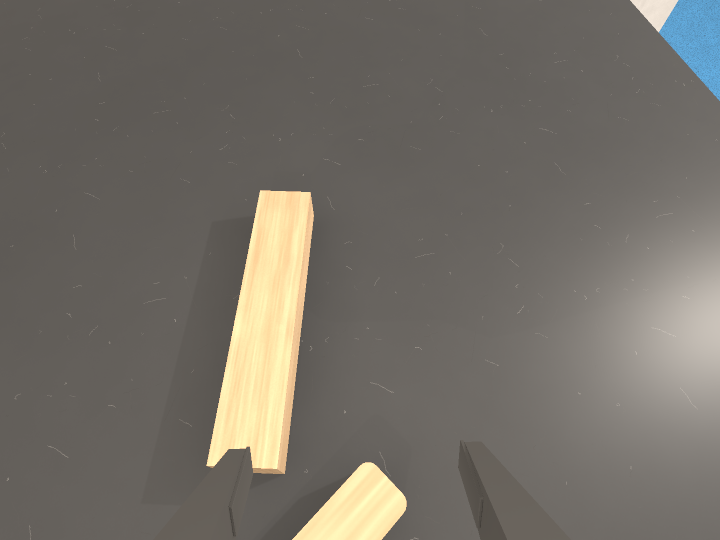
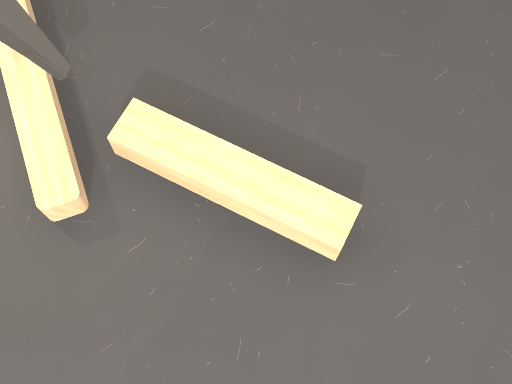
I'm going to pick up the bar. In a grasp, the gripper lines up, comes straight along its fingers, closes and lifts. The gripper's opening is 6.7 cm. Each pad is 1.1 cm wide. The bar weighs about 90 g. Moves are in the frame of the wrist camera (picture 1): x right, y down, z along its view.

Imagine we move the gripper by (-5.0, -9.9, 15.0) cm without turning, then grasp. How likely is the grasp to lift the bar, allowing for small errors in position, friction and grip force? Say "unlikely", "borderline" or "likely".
likely
